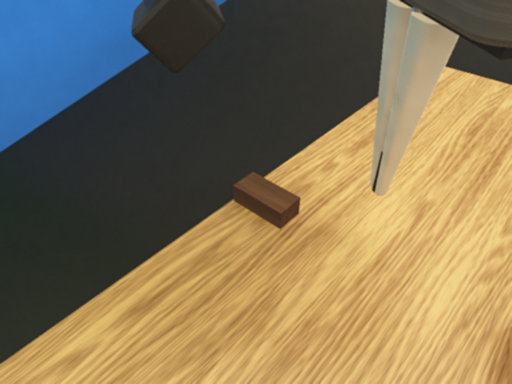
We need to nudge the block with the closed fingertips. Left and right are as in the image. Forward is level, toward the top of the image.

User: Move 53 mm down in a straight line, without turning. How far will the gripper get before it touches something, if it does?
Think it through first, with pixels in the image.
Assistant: Path of the gripper's tip: [377, 190] to [363, 247]
Height above the table: 38 mm to -15 mm
After 40 mm, a finger hits the table at [361, 233].
Answer: About 40 mm
